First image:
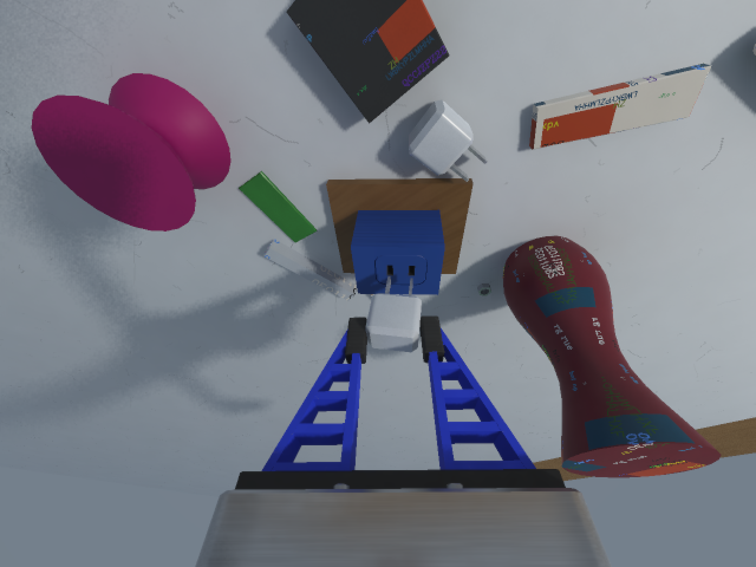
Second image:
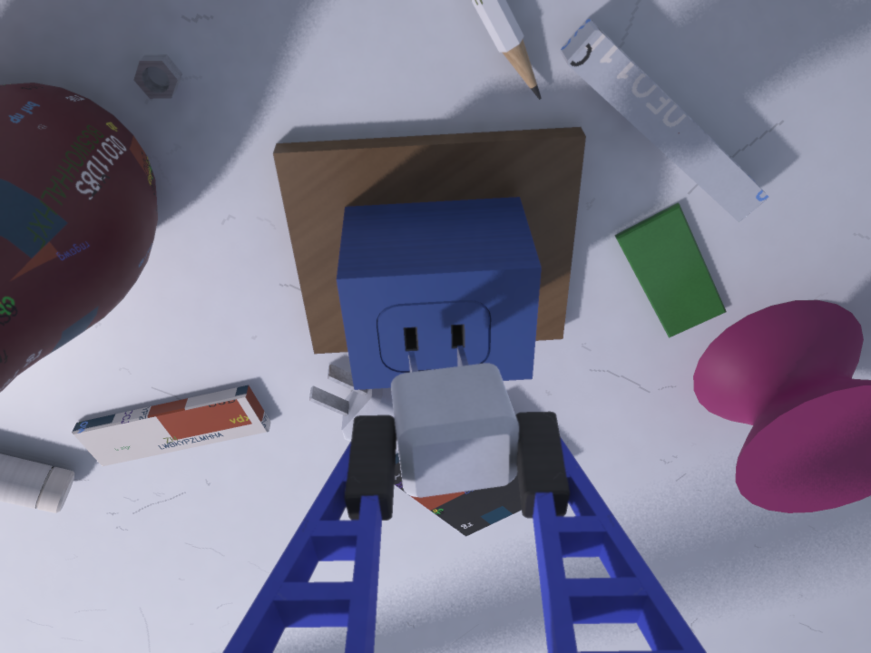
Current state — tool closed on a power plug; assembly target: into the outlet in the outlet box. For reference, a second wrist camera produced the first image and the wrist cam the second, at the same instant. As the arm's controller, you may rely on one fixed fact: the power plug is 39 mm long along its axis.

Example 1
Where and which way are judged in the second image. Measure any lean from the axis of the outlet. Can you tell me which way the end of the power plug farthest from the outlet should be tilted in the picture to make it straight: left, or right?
Left
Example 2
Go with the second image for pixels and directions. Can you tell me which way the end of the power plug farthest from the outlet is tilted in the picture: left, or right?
Right
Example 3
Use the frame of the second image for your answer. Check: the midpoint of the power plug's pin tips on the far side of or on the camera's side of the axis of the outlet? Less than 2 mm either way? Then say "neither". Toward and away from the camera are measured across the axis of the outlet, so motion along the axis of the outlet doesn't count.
neither
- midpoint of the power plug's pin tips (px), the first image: (400, 280)
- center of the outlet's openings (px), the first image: (400, 270)
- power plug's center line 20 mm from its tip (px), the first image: (396, 309)
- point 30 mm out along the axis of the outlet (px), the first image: (399, 311)
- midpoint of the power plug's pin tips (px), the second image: (436, 357)
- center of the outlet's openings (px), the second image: (434, 337)
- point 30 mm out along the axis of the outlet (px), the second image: (440, 420)
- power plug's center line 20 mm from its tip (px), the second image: (447, 407)
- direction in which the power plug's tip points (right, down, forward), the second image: [-0.14, -0.55, 0.82]
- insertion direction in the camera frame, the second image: [-0.05, -0.63, 0.77]
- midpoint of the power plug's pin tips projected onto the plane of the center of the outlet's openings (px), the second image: (434, 337)
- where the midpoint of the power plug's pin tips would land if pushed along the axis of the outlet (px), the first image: (400, 270)
